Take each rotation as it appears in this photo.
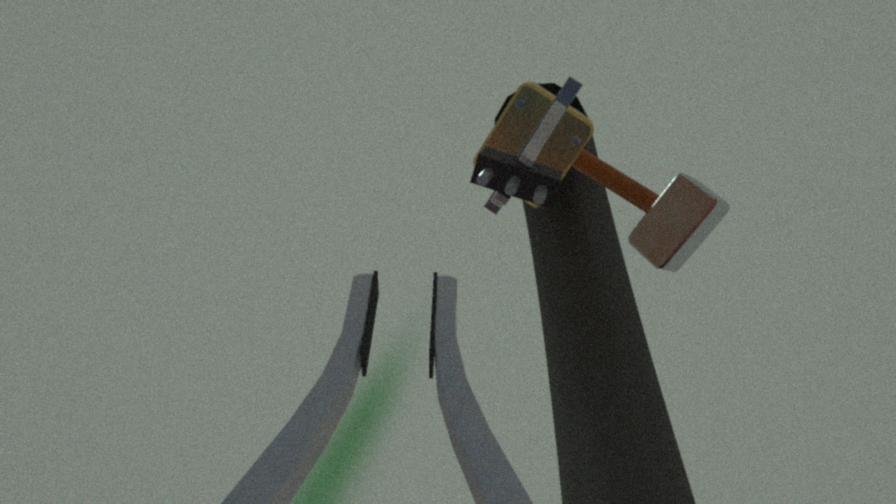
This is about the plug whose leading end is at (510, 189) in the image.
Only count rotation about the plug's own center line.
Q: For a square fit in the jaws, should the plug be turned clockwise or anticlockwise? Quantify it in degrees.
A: clockwise, 16°
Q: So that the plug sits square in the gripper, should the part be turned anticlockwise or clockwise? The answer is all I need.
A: clockwise
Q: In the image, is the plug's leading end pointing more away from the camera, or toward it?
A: toward
